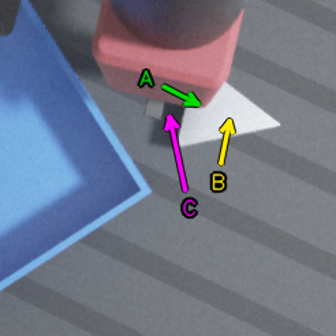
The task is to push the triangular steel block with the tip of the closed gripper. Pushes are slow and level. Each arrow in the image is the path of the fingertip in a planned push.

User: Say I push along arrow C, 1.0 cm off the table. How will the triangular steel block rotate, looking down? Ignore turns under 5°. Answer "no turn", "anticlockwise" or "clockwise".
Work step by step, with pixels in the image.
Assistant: The push goes from (185, 190) to (169, 117).
In the image, it goes mostly up.
The center of mass is at (216, 112).
The push's line passes left of the center of mass.
Pushing up, left of the center of mass, turns it clockwise.
Answer: clockwise
